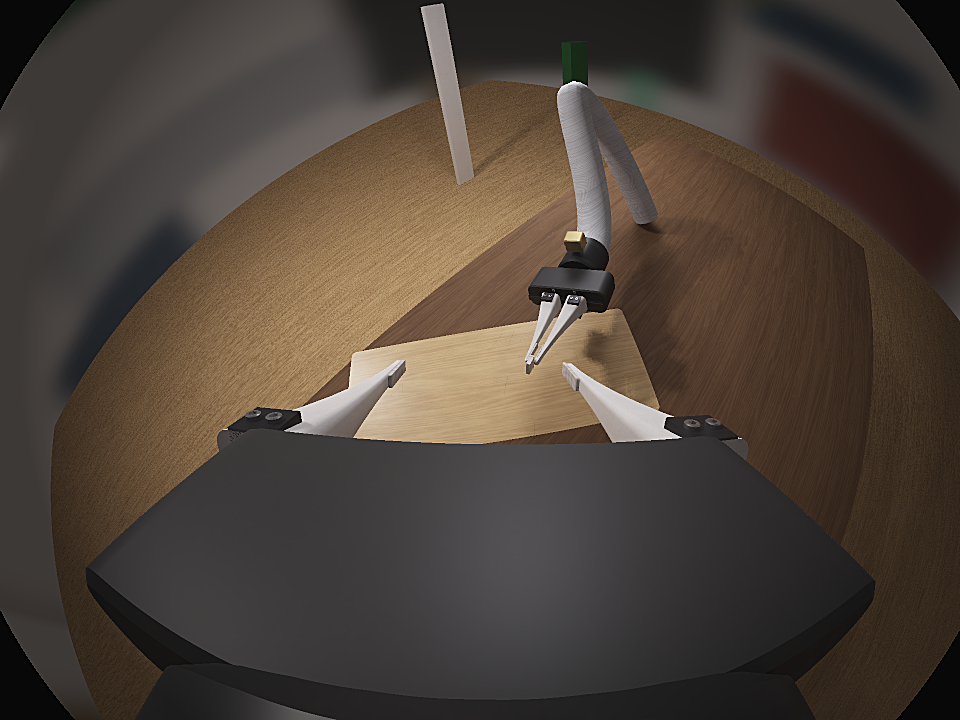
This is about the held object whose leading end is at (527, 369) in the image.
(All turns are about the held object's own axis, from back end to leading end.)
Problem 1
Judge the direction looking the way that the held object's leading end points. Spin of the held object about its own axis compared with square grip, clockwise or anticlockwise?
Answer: Anticlockwise
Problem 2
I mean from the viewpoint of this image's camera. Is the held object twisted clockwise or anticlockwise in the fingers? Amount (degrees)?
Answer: 16 degrees clockwise
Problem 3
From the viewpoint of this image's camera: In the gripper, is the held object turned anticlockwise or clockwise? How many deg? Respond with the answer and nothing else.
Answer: 16 degrees clockwise
